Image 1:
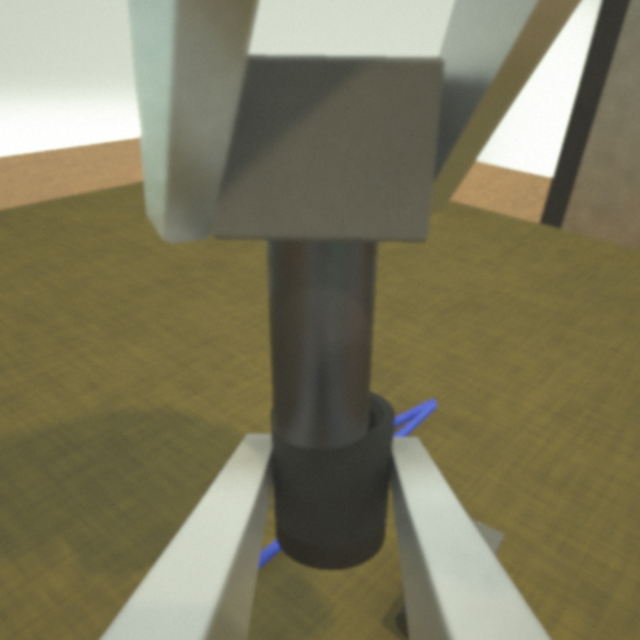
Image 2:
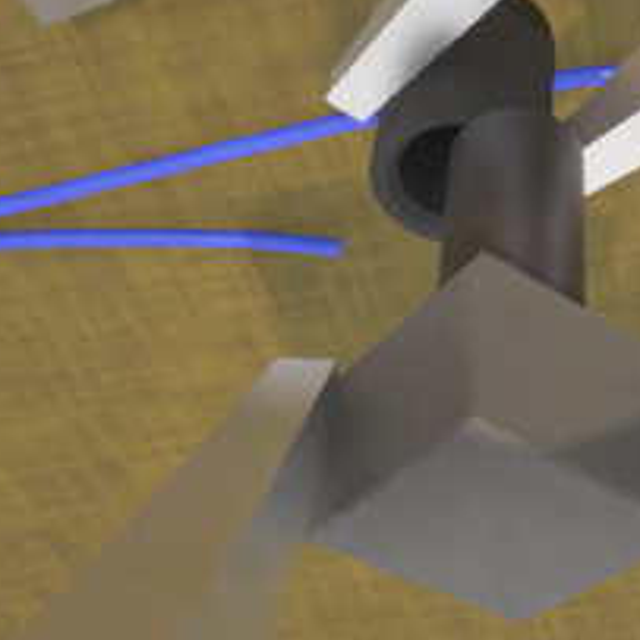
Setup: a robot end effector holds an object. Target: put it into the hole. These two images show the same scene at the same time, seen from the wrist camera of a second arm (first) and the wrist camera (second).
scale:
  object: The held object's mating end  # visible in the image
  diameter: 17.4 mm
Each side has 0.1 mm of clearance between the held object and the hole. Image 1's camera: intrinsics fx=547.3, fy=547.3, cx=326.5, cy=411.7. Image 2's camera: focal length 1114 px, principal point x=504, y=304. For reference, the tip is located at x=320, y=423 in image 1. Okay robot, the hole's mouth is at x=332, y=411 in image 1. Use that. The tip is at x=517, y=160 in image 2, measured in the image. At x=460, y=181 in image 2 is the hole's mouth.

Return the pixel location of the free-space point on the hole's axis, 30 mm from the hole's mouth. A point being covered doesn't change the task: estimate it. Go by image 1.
x=335, y=259
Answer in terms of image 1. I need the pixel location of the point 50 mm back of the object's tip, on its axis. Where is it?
x=323, y=112
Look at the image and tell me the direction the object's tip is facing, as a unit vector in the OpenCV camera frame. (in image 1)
[-0.01, 0.88, 0.47]
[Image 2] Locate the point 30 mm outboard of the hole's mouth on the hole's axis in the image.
x=444, y=352
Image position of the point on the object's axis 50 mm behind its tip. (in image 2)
x=502, y=488
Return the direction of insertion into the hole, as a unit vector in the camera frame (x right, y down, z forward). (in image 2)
[0.04, -0.75, 0.66]
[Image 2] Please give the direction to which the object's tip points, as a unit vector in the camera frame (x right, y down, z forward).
[0.04, -0.75, 0.66]
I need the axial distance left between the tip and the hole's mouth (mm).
2.5 mm
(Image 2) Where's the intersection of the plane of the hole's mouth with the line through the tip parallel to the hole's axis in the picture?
x=518, y=147
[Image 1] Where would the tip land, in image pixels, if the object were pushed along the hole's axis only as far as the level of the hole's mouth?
x=320, y=435
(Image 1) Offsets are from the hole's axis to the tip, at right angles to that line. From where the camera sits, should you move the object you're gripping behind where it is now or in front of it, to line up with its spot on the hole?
Behind
